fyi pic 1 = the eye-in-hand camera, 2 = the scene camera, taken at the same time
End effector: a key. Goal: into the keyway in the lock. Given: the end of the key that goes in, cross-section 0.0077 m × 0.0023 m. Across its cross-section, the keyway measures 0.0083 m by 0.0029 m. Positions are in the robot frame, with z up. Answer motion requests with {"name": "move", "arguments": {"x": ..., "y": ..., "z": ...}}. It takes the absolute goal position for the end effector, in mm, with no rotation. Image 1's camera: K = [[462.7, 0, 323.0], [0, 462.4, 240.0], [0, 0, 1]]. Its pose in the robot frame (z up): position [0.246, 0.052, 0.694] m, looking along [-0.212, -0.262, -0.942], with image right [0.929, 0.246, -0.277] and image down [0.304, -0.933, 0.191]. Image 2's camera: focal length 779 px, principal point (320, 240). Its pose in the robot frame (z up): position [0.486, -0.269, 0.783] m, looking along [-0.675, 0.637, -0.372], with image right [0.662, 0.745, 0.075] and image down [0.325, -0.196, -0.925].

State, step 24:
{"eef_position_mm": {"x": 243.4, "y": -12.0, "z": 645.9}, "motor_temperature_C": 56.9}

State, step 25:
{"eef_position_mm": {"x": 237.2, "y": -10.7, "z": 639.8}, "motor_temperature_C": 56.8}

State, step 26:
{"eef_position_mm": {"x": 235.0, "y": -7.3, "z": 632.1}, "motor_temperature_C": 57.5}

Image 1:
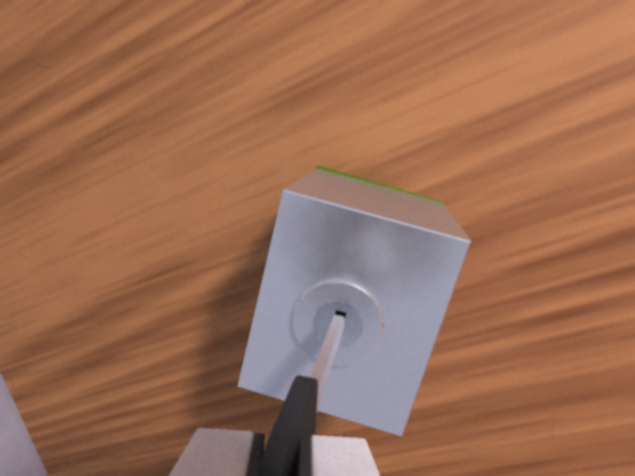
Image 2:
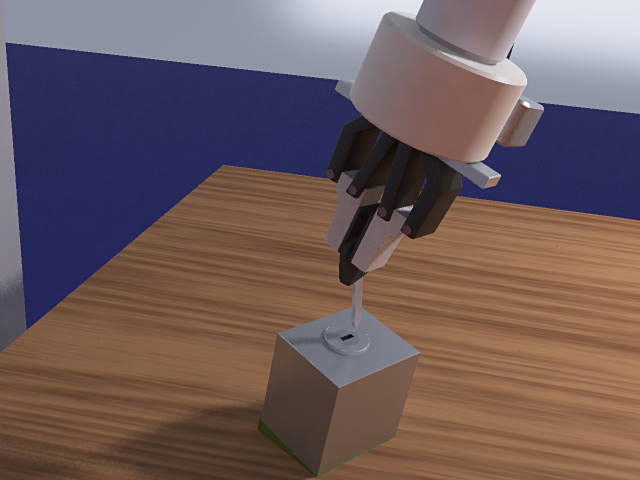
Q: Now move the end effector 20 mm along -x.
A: {"name": "move", "arguments": {"x": 215.0, "y": -7.3, "z": 632.1}}
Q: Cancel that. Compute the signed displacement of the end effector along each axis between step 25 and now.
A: {"x": -2.2, "y": 3.4, "z": -7.7}
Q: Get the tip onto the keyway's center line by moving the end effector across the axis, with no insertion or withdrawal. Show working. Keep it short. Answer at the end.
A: Now at {"x": 235.0, "y": -7.3, "z": 632.1}
Move by {"x": -0.3, "y": -4.0, "z": 0.0}
x: 235.0 - 0.3 = 234.7
y: -7.3 - 4.0 = -11.3
z: 632.1 + 0.0 = 632.1
Answer: {"name": "move", "arguments": {"x": 234.7, "y": -11.3, "z": 632.1}}
